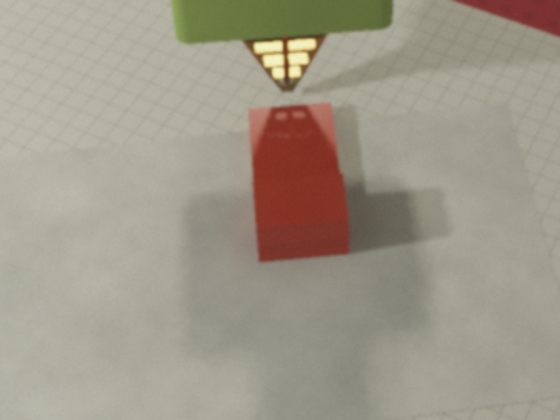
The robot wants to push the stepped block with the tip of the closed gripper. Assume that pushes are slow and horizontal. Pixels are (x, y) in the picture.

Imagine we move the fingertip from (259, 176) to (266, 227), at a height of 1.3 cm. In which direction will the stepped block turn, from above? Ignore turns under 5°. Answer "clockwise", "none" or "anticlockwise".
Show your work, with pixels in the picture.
In the picture, it goes mostly down.
The center of mass is at (298, 194).
The push's line passes left of the center of mass.
Pushing down, left of the center of mass, turns it counterclockwise.
Answer: anticlockwise
